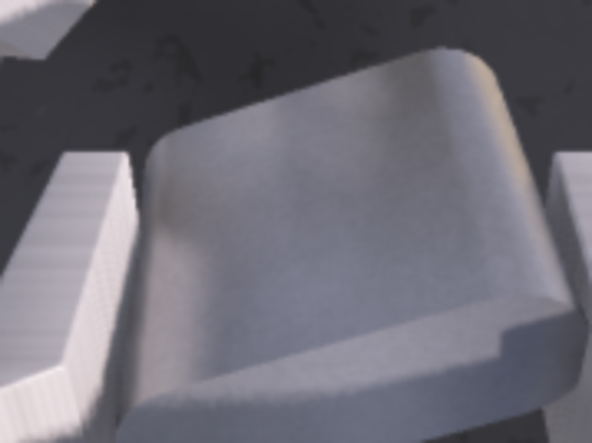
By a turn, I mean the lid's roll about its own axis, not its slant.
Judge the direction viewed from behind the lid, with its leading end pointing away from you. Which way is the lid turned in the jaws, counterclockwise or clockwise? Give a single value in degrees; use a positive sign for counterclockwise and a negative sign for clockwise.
18
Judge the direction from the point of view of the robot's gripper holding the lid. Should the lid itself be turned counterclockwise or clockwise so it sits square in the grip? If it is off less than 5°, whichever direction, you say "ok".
Clockwise
